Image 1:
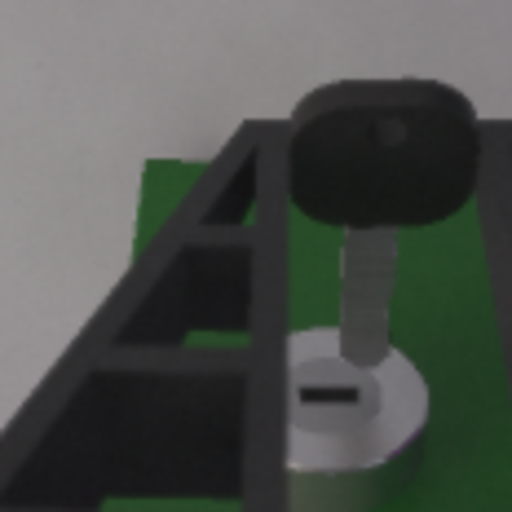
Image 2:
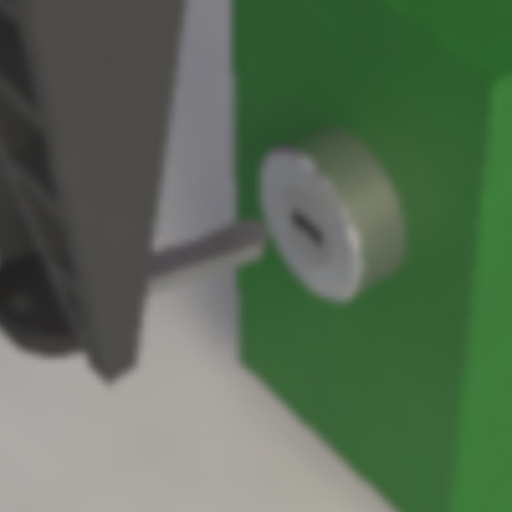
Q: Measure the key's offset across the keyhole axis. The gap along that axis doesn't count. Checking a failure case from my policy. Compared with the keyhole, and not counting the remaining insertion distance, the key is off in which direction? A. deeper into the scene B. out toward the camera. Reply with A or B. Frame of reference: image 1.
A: A
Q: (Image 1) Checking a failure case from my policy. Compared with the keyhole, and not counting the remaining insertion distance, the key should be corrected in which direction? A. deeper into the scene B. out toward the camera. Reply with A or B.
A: B
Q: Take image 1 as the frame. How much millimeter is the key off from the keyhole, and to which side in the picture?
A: 4.2 mm to the right
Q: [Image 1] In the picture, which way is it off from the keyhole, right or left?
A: right
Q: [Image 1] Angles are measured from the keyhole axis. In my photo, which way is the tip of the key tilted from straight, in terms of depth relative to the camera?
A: Away from the camera
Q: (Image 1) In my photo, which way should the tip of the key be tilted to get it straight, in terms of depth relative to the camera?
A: Toward the camera
